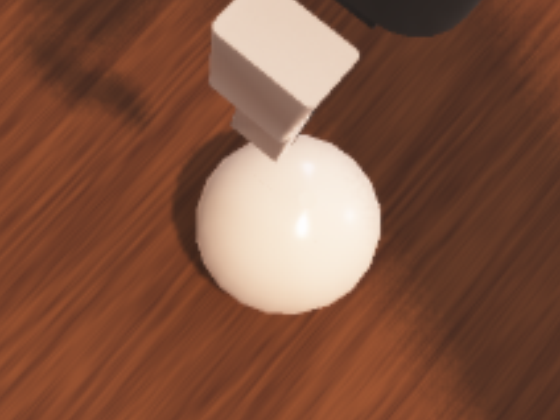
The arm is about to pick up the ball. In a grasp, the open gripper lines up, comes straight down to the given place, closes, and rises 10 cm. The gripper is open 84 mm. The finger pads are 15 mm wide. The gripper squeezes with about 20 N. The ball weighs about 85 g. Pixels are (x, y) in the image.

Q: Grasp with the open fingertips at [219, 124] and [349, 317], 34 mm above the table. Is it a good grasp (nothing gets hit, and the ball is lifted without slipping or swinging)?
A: Yes.
